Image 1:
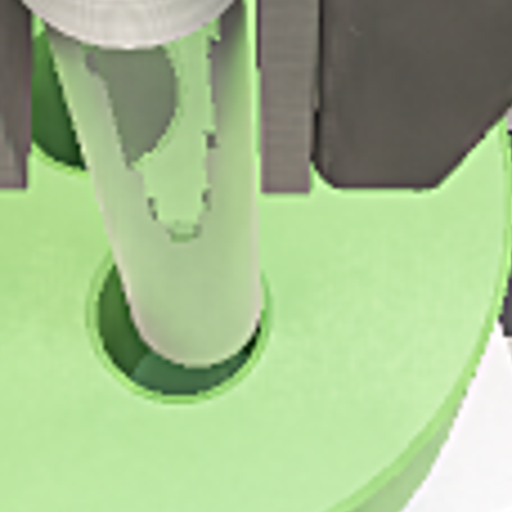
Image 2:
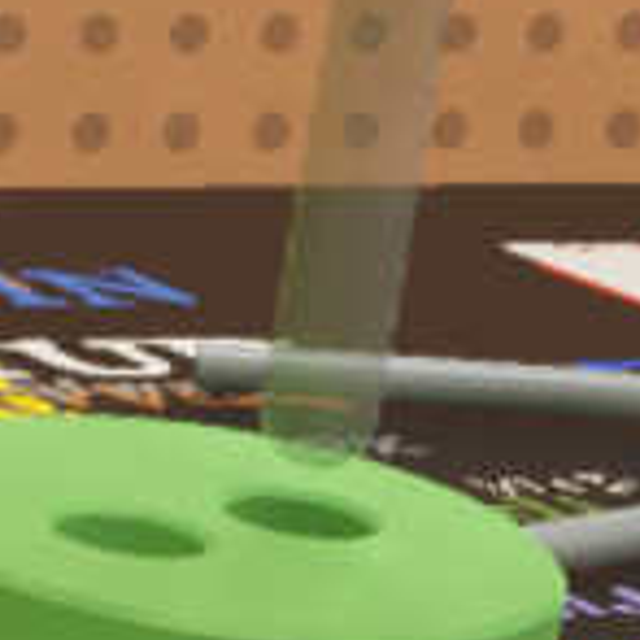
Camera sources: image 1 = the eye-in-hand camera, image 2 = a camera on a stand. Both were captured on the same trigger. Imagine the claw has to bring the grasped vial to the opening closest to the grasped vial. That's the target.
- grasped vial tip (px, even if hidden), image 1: x=198, y=314
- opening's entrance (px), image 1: x=179, y=312
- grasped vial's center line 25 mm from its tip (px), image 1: x=182, y=222
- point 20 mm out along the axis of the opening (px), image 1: x=166, y=243
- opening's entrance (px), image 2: x=299, y=512
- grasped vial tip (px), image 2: x=310, y=464
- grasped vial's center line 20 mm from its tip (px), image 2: x=352, y=219
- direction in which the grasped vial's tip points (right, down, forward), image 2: [-0.10, 0.95, 0.31]
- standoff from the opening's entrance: 3.4 mm
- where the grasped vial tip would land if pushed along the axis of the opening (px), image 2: x=302, y=506
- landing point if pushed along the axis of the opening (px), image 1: x=200, y=325
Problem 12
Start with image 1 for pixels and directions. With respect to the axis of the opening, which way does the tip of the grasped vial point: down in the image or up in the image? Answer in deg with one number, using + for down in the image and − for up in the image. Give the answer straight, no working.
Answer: 0
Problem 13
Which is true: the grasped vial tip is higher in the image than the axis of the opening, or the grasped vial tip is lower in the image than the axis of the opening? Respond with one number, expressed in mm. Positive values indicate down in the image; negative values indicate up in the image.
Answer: 0.9
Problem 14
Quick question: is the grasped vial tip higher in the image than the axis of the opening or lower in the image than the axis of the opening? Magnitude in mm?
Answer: 0.9 mm lower
